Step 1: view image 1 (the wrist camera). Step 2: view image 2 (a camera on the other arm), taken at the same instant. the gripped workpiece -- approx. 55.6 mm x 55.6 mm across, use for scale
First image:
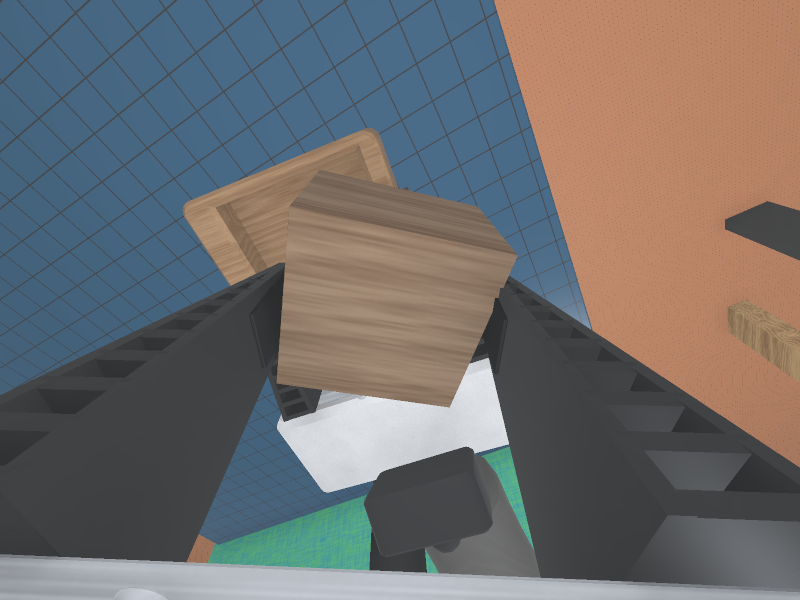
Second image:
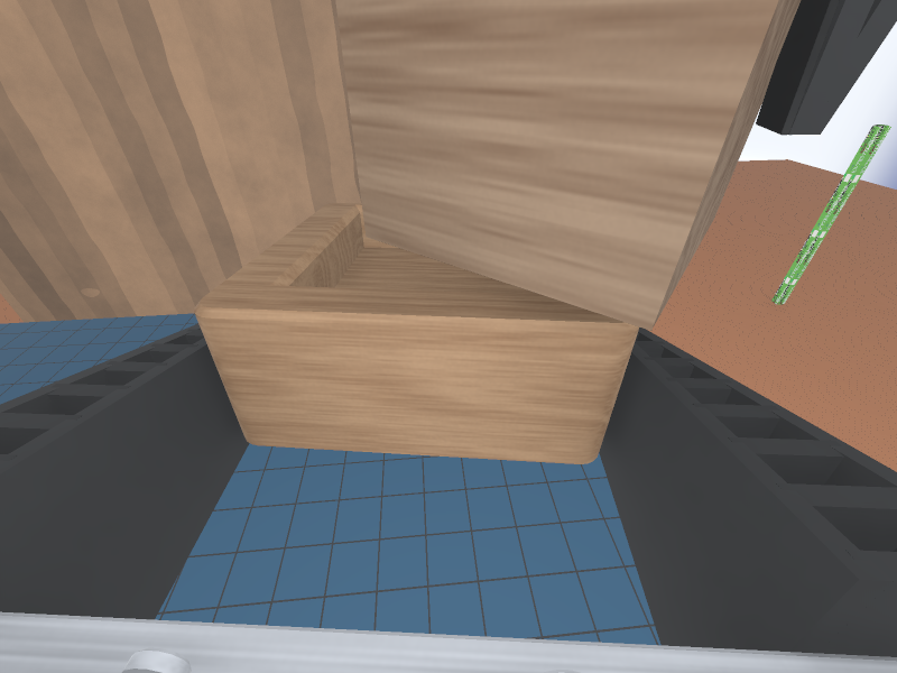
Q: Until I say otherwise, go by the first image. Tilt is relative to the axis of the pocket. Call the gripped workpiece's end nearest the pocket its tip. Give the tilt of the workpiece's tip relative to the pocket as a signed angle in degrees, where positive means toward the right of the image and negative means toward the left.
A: -2°

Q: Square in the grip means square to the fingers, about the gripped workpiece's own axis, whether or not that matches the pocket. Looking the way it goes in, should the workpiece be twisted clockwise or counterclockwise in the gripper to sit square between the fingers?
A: It should be twisted counterclockwise in the gripper.

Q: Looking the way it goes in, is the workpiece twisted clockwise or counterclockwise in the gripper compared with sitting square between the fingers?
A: It's twisted clockwise in the gripper.

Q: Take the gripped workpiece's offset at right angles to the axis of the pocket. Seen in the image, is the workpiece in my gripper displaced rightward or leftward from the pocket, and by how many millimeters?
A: Rightward, 25.6 mm

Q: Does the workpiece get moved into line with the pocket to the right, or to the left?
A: left

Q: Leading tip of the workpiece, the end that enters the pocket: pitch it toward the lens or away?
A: Away

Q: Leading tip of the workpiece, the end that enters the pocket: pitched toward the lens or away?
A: Toward the lens

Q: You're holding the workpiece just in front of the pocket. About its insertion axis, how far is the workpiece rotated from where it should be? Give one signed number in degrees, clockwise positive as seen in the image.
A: +33°

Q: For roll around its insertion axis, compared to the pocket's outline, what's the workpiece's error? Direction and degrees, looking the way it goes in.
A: Clockwise 33°
